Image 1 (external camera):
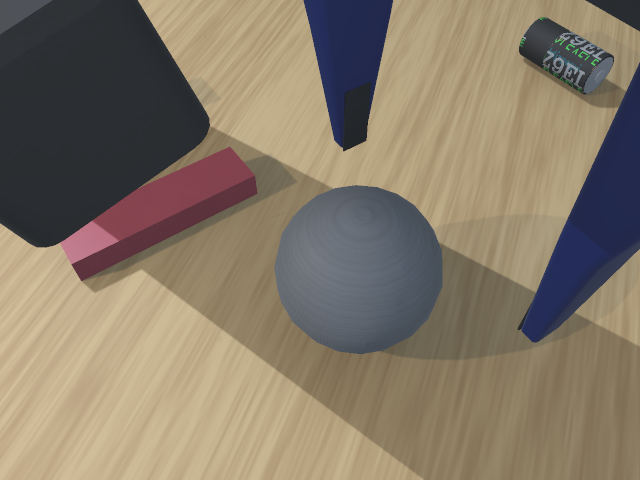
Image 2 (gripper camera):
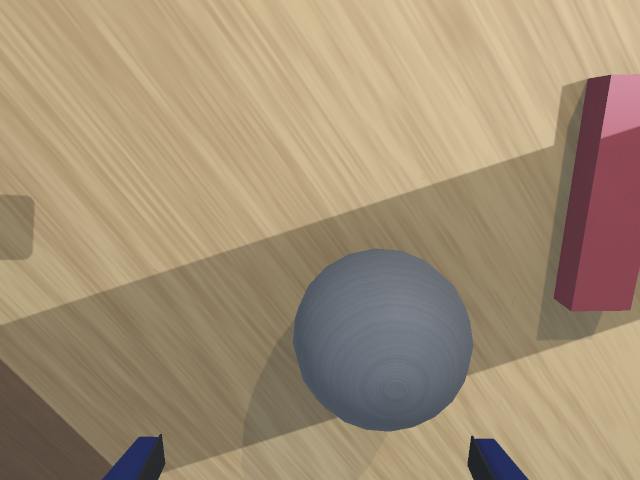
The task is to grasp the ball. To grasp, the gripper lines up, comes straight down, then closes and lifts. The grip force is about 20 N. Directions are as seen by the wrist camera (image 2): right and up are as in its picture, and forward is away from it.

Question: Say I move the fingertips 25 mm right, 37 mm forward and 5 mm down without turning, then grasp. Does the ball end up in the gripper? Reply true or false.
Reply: false

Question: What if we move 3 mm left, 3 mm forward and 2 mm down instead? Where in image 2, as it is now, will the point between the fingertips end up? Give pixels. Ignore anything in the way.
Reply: [307, 451]

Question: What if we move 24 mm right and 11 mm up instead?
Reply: [402, 412]

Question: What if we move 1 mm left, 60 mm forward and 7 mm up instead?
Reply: [314, 361]

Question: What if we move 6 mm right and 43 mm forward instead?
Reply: [334, 392]
